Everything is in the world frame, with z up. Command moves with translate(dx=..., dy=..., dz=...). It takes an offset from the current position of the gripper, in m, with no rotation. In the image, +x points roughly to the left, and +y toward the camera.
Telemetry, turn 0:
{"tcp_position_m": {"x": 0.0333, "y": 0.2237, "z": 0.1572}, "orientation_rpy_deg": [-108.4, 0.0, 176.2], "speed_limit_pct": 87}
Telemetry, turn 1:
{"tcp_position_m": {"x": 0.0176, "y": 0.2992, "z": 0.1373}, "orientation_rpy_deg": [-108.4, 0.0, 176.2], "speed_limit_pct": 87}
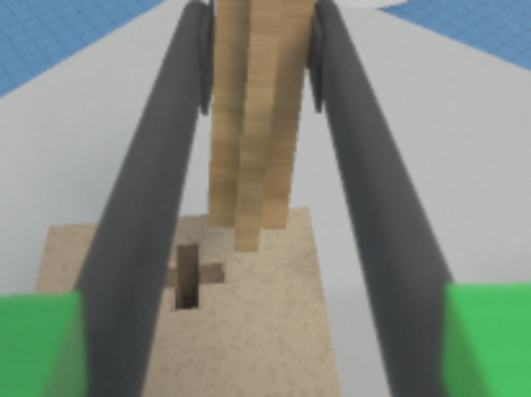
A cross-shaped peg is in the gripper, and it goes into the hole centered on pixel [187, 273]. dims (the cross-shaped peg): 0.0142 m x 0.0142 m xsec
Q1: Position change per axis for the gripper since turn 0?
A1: {"x": -0.0157, "y": 0.0755, "z": -0.0199}

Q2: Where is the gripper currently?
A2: {"x": 0.0176, "y": 0.2992, "z": 0.1373}

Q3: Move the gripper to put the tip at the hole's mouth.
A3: translate(dx=0.0121, dy=-0.0060, dz=-0.0217)

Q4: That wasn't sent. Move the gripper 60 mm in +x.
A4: translate(dx=0.0600, dy=0.0000, dz=0.0000)
